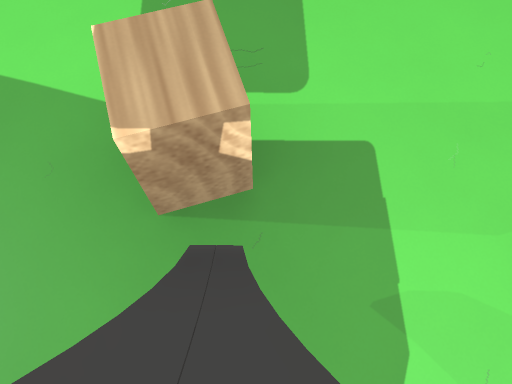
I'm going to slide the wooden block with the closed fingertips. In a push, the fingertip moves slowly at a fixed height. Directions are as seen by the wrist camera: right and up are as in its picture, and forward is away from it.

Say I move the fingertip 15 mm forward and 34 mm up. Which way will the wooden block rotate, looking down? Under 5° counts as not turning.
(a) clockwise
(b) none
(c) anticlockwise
c

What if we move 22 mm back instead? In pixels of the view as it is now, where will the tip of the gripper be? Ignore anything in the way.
(205, 274)

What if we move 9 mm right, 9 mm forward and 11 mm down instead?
(254, 295)
